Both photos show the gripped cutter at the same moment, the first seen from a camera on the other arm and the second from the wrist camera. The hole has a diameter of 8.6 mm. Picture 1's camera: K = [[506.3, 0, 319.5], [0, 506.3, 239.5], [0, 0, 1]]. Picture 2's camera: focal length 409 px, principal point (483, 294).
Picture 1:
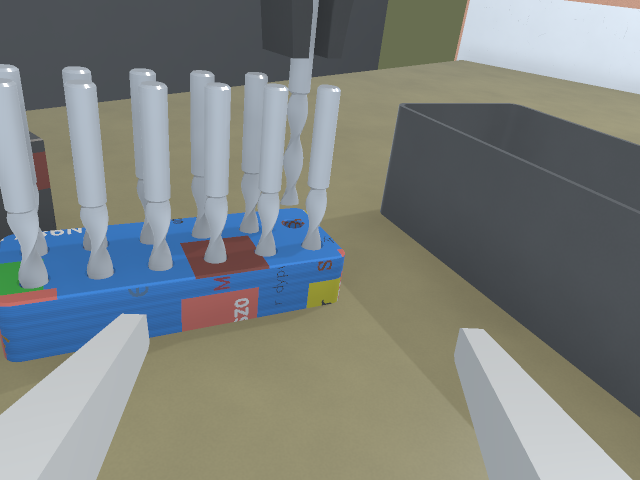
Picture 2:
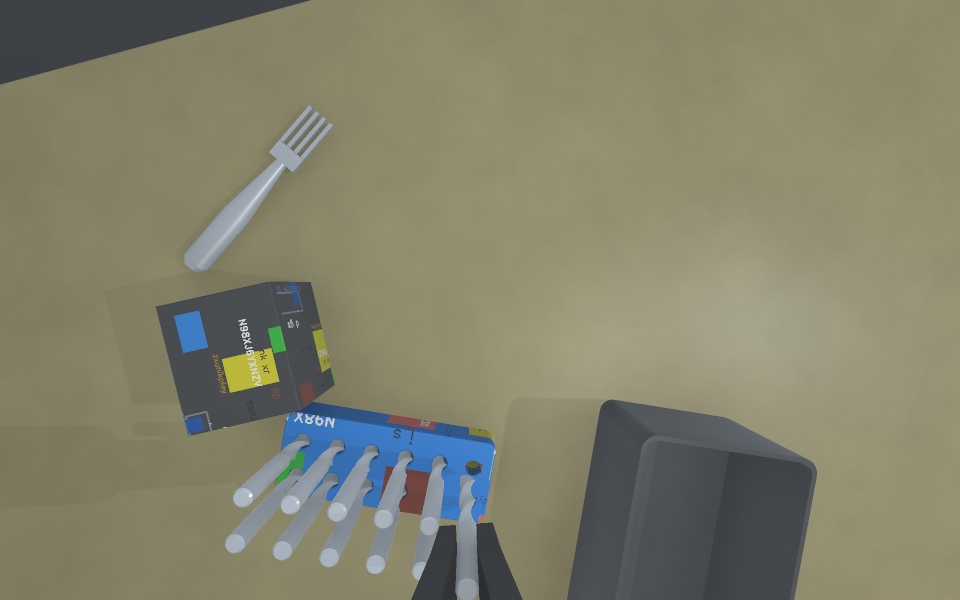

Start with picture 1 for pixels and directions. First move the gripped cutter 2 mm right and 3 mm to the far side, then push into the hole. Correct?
Yes. It's already straight, so go ahead.
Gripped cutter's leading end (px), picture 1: (289, 203)
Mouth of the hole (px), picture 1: (292, 223)
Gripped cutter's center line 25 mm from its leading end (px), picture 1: (294, 147)
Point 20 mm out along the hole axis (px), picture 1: (296, 181)
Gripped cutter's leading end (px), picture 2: (467, 478)
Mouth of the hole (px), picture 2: (473, 468)
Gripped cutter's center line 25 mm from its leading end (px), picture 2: (467, 502)
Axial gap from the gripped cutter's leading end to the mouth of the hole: 11 mm
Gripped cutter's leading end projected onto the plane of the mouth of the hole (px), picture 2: (467, 470)
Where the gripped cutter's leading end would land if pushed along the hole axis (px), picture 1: (287, 225)
